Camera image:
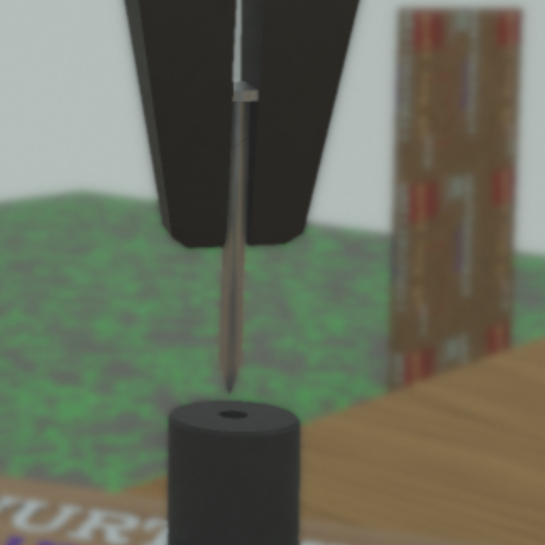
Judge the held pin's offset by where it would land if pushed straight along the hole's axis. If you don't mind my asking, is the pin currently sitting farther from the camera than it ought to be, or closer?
closer
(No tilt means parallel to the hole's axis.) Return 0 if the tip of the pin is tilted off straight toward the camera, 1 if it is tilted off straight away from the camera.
1
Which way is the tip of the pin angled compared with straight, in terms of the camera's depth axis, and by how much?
Away from the camera, 10°
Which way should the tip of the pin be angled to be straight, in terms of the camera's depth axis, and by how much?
Toward the camera, 10°
